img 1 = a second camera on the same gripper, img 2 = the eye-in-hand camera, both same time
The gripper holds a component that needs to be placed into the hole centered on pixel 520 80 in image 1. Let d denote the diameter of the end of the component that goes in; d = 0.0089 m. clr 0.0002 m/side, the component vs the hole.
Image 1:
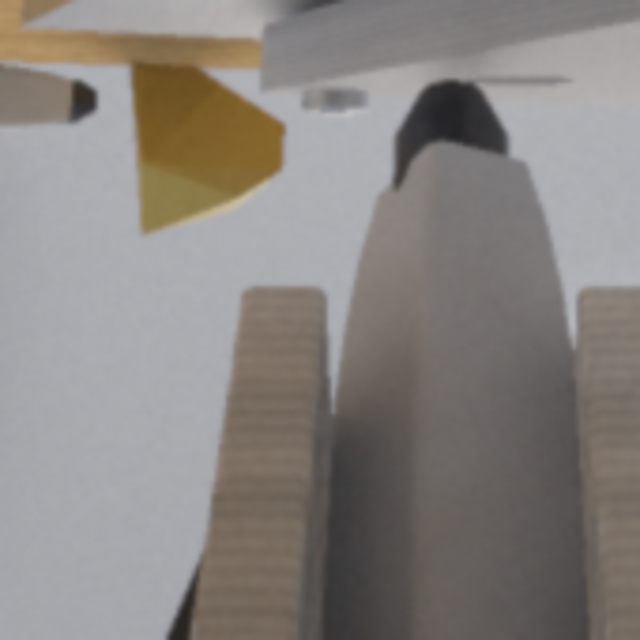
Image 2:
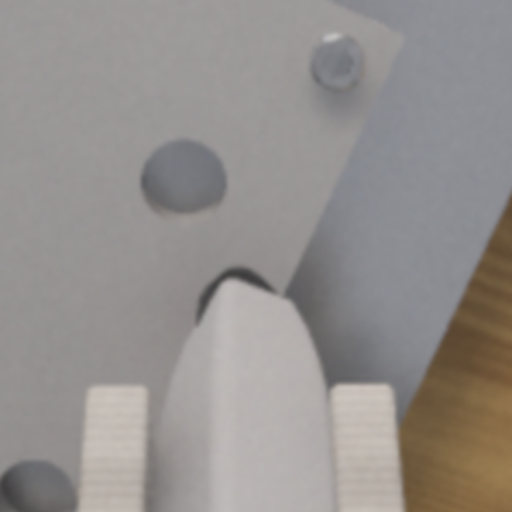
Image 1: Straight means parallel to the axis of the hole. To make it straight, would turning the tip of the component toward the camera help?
Yes
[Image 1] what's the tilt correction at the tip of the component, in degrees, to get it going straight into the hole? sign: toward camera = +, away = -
+25°
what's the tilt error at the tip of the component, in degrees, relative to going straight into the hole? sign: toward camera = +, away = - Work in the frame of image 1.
-25°
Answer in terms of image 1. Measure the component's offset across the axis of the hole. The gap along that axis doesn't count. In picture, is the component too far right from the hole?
No
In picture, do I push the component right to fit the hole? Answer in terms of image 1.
Yes
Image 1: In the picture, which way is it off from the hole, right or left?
left
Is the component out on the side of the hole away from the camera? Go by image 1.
No
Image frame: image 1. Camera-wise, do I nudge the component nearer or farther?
farther
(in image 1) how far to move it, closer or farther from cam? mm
farther, 11 mm
